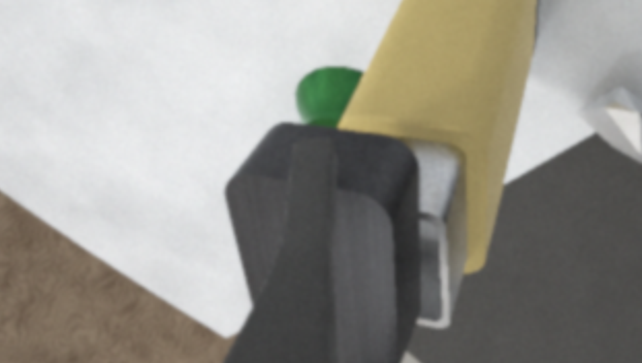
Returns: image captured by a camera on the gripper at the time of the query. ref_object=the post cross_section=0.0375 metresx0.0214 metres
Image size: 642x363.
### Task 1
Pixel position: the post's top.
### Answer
(392, 269)
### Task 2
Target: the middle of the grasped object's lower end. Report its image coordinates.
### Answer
(347, 231)
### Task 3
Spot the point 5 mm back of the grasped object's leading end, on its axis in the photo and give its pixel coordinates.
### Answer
(337, 250)
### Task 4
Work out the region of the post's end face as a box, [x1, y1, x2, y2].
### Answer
[322, 194, 449, 330]
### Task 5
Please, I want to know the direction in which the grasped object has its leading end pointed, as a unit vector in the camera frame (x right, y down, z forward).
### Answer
[0.31, -0.62, 0.72]
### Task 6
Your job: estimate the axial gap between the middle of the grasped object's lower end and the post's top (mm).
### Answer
4 mm
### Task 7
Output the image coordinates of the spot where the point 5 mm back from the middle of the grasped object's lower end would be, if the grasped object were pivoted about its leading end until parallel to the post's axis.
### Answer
(338, 254)
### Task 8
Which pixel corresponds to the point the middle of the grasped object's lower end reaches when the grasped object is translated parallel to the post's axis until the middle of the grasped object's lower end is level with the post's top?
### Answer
(355, 213)
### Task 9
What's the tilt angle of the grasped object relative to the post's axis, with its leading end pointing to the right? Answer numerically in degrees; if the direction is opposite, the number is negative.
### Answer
+4
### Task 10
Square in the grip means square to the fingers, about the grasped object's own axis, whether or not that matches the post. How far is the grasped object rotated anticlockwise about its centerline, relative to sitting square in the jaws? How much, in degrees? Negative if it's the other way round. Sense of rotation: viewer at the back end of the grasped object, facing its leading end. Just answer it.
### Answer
0
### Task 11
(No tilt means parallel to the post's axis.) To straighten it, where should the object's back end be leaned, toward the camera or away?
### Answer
It should be leaned away from the camera.
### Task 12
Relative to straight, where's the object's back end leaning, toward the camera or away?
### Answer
It's leaning toward the camera.
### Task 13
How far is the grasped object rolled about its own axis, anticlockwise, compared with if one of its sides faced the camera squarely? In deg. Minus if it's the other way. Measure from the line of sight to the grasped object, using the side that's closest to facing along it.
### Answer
+25
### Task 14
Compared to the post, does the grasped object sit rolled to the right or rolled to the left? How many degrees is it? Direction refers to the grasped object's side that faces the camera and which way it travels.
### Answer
0°
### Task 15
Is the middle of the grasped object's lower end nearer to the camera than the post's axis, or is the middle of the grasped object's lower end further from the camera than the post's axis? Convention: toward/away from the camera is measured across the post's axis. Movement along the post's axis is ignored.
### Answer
Nearer
